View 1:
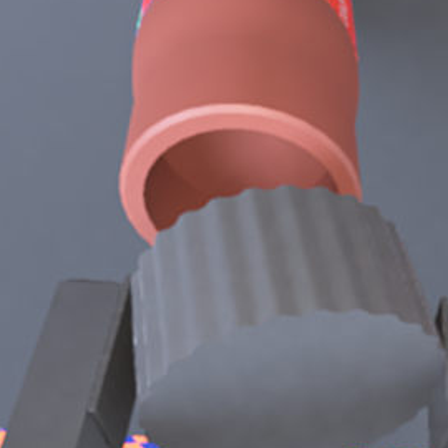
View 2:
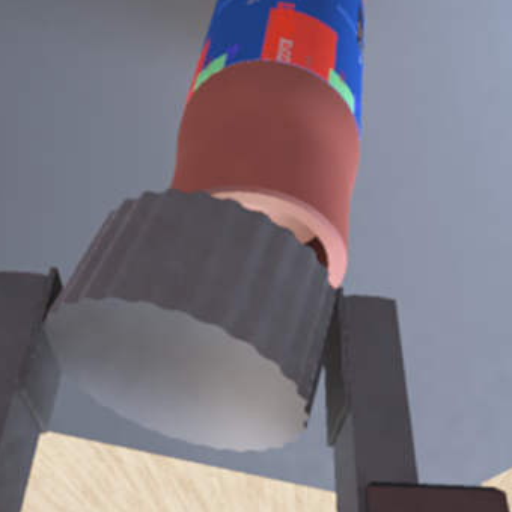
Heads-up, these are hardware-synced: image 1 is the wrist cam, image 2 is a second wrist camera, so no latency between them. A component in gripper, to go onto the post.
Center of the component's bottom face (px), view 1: (276, 289)
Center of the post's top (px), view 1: (244, 208)
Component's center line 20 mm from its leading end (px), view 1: (300, 402)
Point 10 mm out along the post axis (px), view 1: (243, 258)
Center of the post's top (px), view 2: (250, 261)
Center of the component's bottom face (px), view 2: (217, 285)
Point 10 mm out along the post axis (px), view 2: (243, 304)
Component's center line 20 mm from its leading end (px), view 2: (175, 384)
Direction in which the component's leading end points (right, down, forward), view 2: [0.26, -0.80, 0.55]
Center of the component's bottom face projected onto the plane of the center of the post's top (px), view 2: (227, 236)
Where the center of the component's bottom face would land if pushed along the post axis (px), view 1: (276, 235)

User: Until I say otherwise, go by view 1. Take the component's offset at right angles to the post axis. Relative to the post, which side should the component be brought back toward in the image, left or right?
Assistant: Left

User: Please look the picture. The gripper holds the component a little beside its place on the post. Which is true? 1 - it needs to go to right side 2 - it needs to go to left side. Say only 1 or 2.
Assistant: 2

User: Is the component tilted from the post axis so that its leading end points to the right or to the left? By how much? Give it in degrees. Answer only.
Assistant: Left, 10 deg

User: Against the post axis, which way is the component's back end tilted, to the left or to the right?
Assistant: Right

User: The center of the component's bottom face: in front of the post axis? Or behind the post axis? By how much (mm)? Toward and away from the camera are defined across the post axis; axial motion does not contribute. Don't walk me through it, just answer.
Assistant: Behind, 5.7 mm

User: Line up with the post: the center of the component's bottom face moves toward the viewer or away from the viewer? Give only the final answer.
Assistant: Toward
